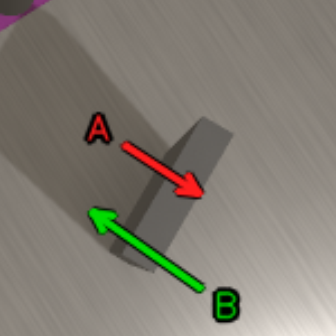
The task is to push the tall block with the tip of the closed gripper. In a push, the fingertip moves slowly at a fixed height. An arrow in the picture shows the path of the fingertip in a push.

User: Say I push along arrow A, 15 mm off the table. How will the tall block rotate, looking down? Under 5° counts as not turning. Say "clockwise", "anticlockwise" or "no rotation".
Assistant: clockwise
